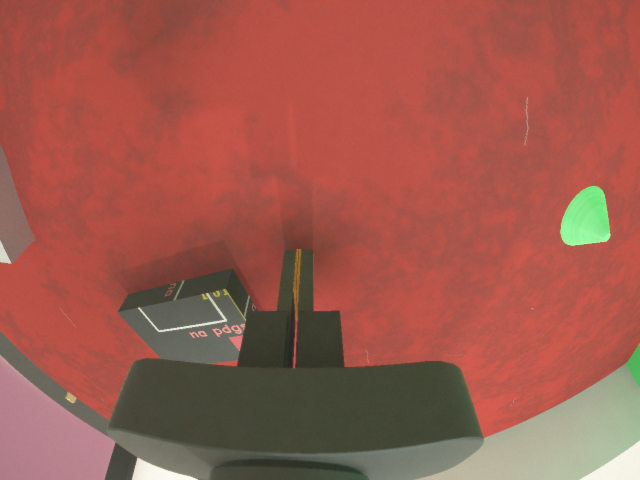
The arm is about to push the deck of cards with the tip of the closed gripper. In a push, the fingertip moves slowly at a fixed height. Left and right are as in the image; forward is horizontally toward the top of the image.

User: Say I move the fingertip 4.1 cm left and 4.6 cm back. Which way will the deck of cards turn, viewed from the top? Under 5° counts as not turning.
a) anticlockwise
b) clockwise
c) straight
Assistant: b

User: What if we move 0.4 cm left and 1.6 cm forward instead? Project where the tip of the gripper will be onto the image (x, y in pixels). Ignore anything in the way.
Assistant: [291, 239]
